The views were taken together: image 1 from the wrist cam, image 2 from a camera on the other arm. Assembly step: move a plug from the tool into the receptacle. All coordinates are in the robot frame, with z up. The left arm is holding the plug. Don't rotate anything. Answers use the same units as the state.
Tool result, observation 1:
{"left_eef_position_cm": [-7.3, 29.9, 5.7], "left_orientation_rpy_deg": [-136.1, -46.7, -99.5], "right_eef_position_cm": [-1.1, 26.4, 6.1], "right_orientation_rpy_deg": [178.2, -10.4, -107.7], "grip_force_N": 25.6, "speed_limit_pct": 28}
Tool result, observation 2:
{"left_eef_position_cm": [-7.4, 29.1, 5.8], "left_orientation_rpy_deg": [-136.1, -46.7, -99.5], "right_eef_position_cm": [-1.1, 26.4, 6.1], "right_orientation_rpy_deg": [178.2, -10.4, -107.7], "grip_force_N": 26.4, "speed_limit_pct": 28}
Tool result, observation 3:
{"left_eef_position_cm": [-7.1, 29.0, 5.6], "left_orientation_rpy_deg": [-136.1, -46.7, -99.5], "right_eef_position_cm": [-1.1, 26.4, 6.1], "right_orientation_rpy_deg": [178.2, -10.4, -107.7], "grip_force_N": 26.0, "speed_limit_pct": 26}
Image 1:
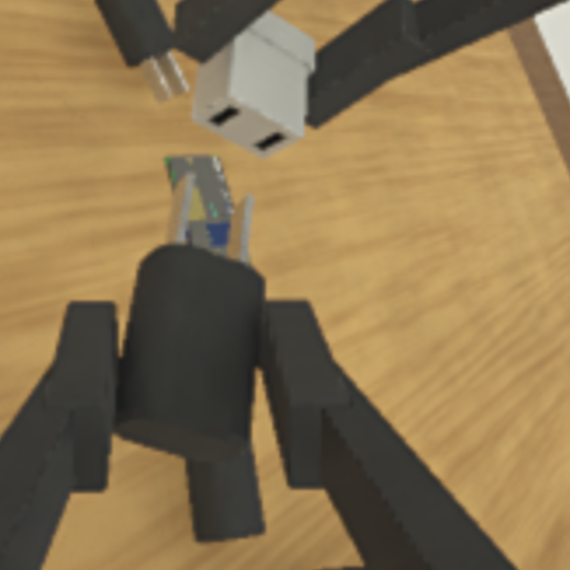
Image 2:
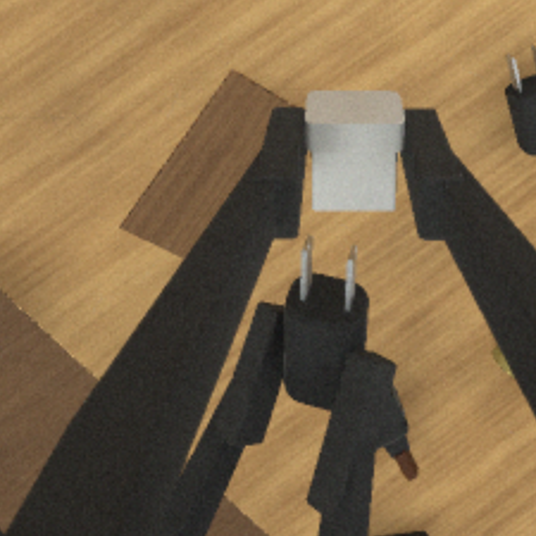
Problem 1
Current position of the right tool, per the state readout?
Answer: [-1.1, 26.4, 6.1]
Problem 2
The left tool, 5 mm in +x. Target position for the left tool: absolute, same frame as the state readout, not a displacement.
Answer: [-6.6, 29.0, 5.6]
